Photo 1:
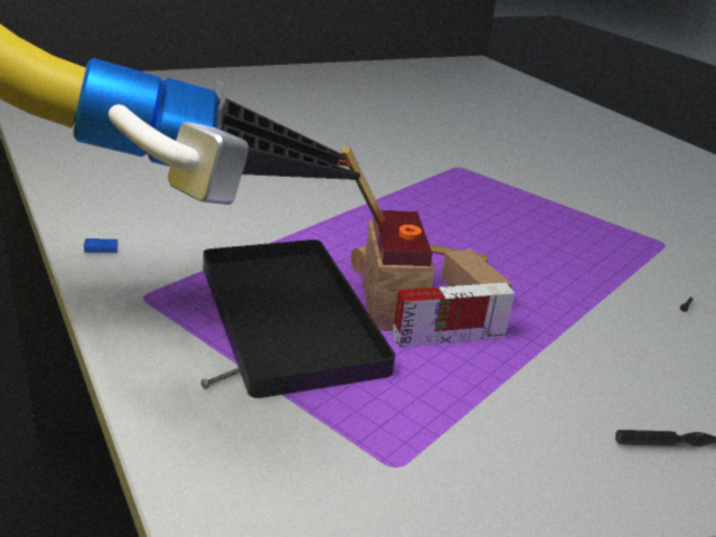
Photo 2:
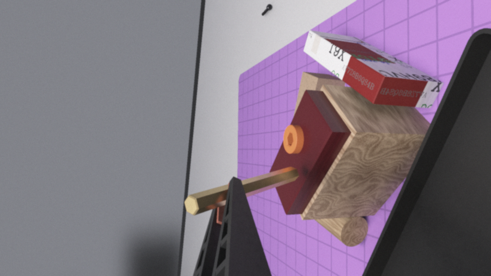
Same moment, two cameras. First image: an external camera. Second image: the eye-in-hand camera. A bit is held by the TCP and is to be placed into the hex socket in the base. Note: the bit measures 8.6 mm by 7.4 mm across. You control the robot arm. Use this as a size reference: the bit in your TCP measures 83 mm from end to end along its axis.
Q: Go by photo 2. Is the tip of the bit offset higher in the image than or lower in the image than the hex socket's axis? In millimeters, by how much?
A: 21 mm lower
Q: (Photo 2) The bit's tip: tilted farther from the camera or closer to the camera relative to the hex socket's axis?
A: Farther
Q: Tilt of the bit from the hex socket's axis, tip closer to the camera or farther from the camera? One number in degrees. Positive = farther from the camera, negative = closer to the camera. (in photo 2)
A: 31
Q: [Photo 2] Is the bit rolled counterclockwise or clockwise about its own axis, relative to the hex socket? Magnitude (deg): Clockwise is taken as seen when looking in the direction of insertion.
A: Unclear from this view: probably between 26 degrees clockwise and 7 degrees counterclockwise. I'd look again from closer, or from another side.
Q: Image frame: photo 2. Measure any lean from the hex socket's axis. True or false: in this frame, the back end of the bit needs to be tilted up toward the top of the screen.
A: True
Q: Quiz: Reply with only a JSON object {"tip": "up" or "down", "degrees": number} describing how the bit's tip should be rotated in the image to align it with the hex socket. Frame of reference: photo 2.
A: {"tip": "down", "degrees": 7}
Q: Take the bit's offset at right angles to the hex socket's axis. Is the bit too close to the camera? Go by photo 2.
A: Yes.
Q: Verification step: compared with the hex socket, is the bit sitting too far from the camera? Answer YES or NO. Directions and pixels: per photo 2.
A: NO
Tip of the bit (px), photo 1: [380, 220]
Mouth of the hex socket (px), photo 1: [410, 229]
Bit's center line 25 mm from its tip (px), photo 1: [370, 200]
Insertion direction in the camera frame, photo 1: [-0.09, 0.87, 0.49]
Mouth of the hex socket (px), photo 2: [289, 139]
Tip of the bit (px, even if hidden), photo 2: [293, 173]
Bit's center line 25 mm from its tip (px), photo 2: [269, 180]
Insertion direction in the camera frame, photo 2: [0.94, 0.02, 0.34]
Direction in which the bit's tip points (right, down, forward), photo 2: [0.62, -0.08, 0.78]
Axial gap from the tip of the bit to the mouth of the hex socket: 5 mm
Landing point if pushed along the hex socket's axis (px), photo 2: [301, 173]
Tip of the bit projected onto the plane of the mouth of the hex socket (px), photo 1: [379, 225]
